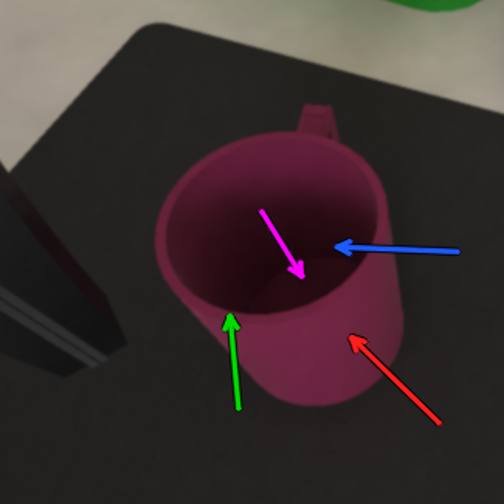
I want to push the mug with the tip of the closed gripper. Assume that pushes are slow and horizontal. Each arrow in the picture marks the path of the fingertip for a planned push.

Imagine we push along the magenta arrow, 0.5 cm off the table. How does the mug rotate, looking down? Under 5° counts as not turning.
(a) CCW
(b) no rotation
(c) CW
b
